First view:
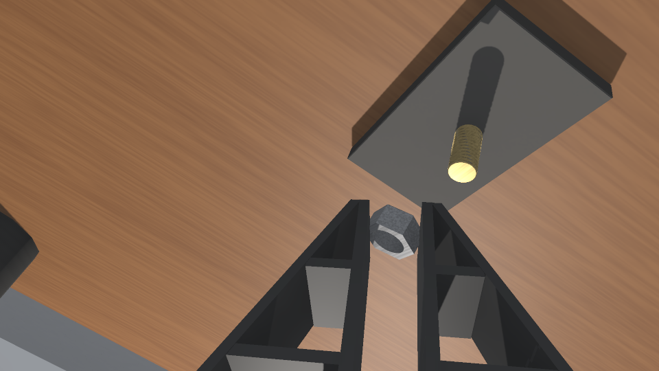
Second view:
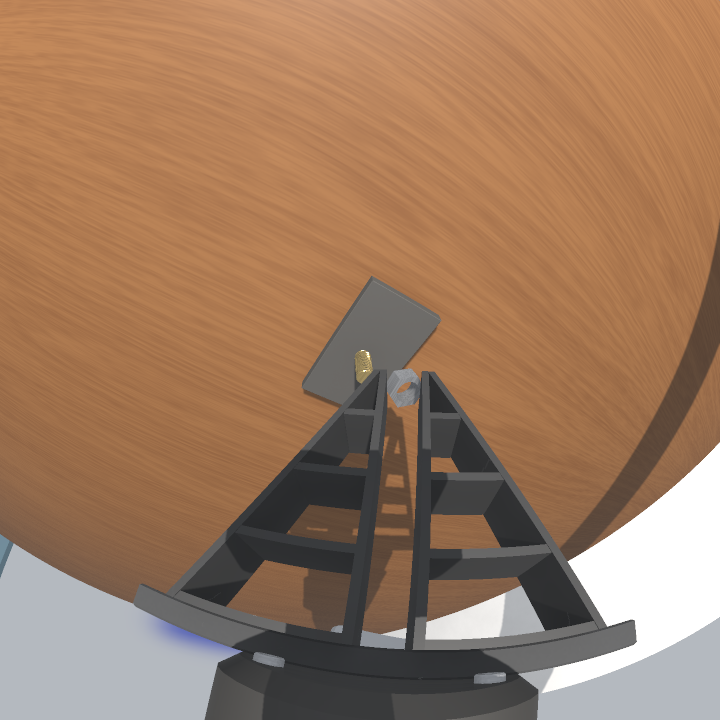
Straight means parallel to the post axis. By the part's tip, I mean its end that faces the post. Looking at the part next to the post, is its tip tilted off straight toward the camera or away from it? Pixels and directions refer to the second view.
Its tip is tilted off away from the camera.
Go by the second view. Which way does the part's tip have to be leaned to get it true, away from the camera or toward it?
Toward
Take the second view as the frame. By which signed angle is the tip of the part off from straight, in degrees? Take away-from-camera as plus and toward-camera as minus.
+5°
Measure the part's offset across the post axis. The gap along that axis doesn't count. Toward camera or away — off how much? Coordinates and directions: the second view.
4.5 mm toward the camera.
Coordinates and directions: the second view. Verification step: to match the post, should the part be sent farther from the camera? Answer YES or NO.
YES
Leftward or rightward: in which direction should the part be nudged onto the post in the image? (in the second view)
Leftward
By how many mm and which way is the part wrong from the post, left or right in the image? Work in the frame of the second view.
10.9 mm right
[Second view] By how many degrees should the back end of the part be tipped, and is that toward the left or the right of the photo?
15°, toward the left.
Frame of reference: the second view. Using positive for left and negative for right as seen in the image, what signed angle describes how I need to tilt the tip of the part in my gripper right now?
-15°
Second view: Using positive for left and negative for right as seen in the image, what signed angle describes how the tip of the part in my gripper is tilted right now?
15°
